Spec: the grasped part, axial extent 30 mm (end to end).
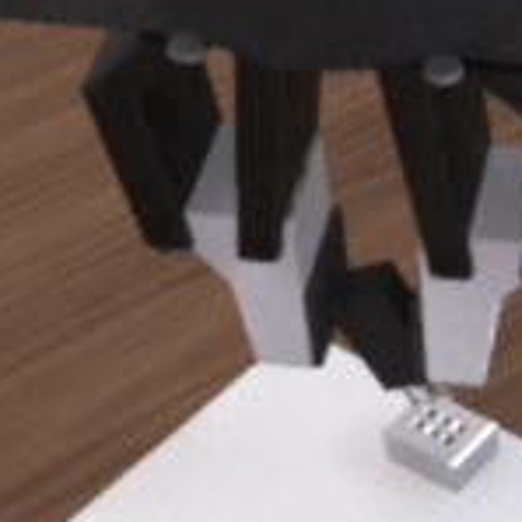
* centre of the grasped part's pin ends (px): (434, 393)
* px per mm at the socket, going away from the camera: 3.8
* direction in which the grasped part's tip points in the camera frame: [0.37, 0.53, 0.76]
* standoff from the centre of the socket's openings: 9.0 mm
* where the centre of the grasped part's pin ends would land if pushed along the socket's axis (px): (438, 428)
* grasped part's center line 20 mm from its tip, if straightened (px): (424, 309)
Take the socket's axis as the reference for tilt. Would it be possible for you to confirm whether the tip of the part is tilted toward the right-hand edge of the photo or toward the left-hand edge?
It is tilted toward the right-hand edge.
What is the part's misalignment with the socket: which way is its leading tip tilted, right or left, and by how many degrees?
Right, 20 degrees
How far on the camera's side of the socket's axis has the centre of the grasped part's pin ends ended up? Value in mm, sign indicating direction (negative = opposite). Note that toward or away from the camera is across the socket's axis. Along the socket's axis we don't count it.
+0.8
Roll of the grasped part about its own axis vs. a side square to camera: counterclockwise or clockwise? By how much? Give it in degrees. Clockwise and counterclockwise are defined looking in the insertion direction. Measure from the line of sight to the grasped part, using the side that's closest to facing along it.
34 deg clockwise
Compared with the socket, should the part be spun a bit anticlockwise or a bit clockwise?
clockwise
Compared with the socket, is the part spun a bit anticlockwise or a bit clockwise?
anticlockwise
